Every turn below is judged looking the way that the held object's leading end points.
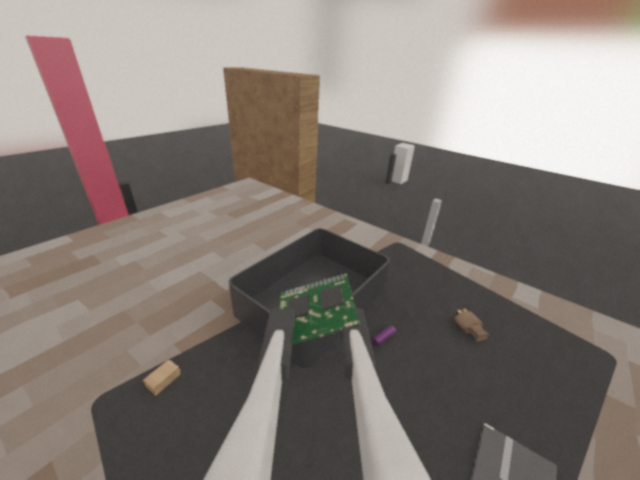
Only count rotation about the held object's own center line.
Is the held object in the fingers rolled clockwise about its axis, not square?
no
